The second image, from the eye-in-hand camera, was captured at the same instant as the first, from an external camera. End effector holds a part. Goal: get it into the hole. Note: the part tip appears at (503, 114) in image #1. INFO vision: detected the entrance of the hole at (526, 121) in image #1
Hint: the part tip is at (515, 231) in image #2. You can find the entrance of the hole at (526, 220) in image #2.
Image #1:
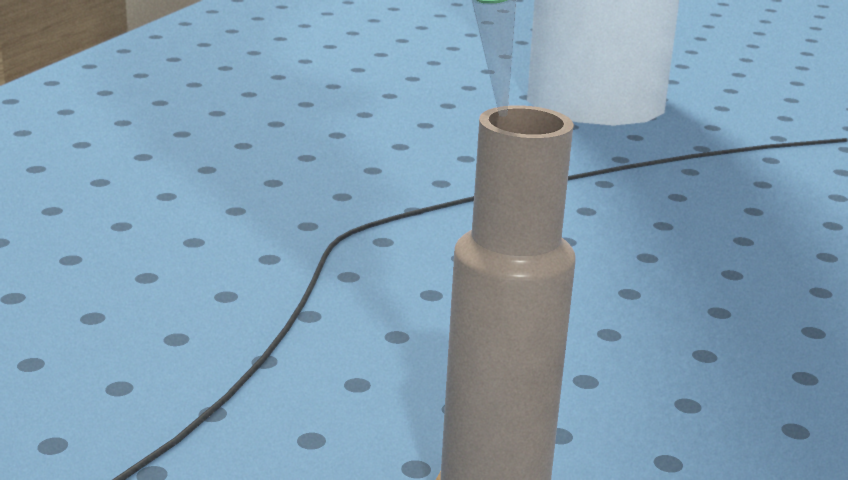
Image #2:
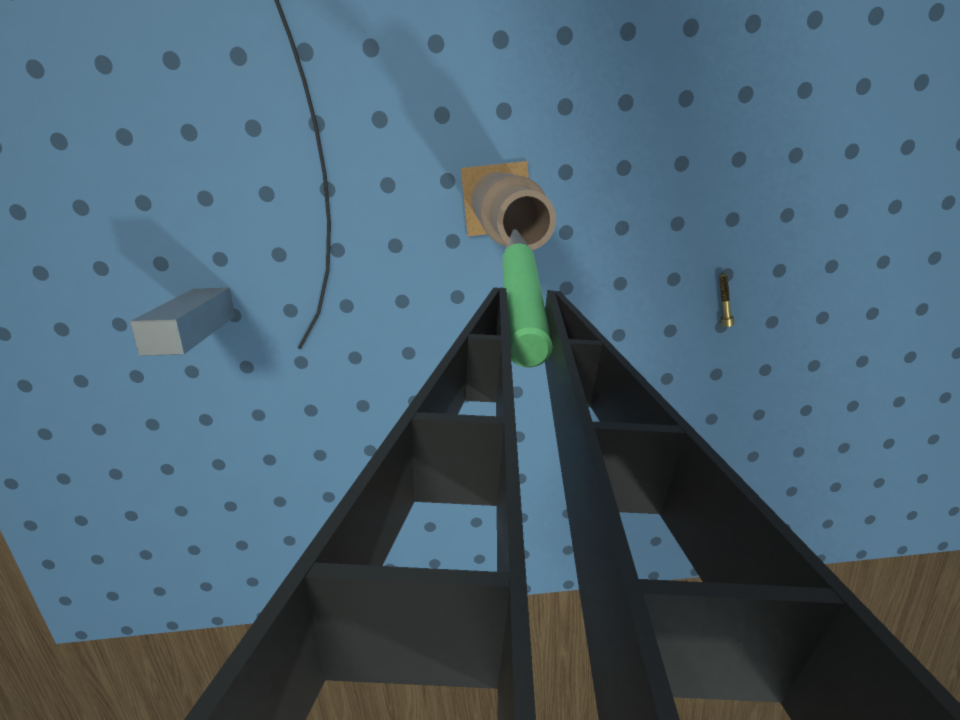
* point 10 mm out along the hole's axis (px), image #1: (529, 79)
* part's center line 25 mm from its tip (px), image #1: (495, 11)
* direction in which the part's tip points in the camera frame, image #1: [0.11, 0.84, 0.54]
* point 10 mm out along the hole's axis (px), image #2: (530, 224)
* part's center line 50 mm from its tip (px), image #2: (521, 284)
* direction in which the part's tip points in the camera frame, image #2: [0.02, -0.51, 0.86]
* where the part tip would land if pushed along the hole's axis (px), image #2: (514, 231)
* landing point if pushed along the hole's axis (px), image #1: (502, 122)
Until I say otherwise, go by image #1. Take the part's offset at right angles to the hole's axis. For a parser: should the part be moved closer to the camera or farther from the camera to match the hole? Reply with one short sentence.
It should be moved farther from the camera.
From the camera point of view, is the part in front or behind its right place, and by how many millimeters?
In front, 2.0 mm
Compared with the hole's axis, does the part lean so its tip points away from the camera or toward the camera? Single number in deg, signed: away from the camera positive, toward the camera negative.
7.3
